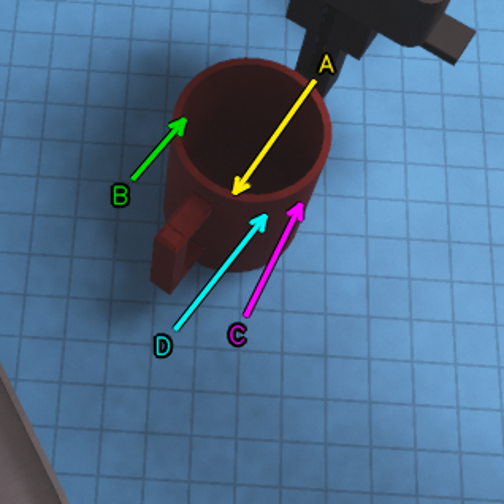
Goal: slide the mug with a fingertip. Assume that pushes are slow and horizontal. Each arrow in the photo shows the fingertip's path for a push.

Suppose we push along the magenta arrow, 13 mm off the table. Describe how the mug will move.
It slides, and turns counterclockwise by about 50° (seen from above).

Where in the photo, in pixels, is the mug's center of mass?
[232, 185]

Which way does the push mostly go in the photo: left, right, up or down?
up

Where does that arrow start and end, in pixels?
From [246, 315] to [300, 205]
